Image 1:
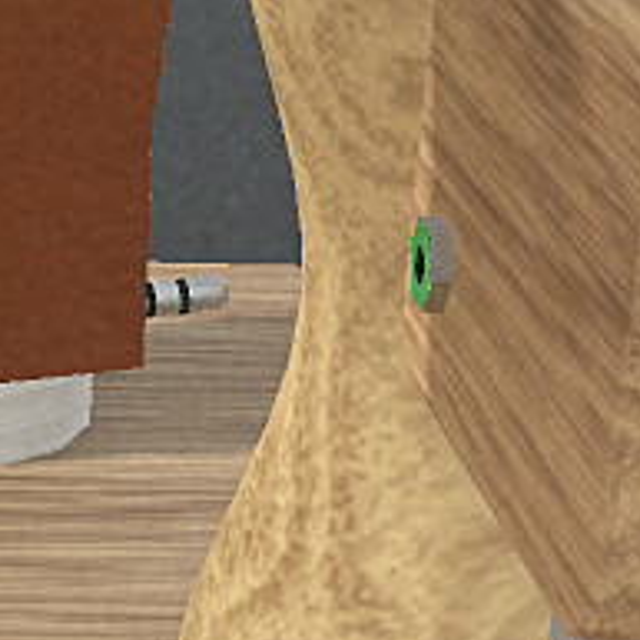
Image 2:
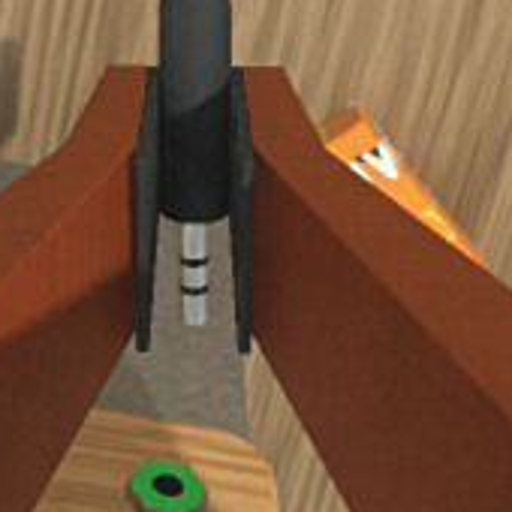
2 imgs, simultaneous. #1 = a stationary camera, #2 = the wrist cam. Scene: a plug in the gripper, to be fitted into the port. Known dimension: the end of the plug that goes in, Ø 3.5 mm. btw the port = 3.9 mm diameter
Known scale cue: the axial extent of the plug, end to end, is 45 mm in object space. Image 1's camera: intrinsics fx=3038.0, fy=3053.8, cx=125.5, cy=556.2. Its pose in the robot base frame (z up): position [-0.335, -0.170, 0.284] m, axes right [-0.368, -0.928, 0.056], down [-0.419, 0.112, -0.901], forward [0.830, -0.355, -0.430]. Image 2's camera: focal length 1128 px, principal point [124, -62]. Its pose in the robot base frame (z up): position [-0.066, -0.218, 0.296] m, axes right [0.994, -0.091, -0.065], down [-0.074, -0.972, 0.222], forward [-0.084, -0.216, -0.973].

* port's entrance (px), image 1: [420, 264]
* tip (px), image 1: [224, 292]
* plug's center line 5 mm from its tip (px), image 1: [177, 297]
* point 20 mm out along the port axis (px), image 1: [226, 264]
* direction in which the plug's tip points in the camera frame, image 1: [0.96, -0.12, 0.27]
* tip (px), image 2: [193, 322]
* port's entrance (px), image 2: [167, 485]
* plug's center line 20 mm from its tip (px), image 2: [194, 159]
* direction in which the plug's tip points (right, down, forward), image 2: [0.01, 0.98, 0.18]
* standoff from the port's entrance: 20.1 mm
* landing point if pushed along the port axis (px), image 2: [168, 468]
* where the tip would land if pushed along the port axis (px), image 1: [417, 292]
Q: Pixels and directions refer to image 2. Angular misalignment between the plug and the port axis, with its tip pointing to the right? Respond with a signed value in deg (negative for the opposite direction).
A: 9
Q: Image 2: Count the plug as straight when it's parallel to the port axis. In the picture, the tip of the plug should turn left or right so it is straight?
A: left
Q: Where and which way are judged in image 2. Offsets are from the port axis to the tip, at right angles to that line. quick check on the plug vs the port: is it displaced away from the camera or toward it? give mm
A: away from the camera, 2.9 mm
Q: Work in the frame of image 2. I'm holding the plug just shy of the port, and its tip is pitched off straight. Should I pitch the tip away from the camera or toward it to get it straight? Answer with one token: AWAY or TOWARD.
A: AWAY
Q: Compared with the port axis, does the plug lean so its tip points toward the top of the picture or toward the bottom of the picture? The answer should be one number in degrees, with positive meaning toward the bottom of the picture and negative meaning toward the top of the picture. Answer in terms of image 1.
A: -5
